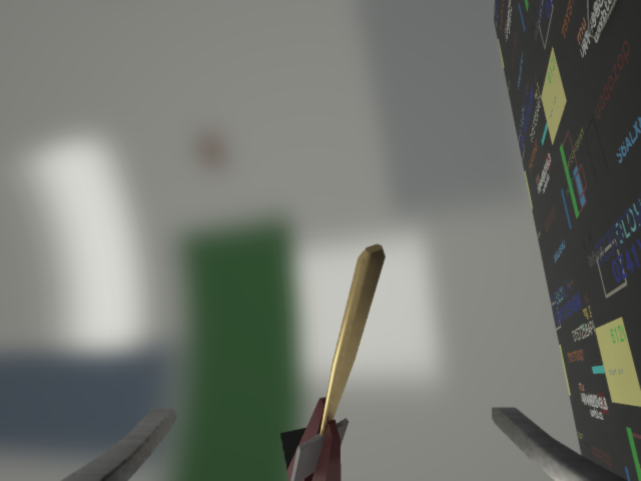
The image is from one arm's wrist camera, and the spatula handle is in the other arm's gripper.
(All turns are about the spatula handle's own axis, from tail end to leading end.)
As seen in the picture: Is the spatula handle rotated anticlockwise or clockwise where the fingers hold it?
anticlockwise
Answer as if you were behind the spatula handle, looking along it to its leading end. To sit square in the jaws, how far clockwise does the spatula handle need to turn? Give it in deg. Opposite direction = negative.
-20
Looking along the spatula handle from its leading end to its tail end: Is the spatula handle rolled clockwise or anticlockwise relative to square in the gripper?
anticlockwise
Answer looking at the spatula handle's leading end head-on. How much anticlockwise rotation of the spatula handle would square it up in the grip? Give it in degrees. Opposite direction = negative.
-20
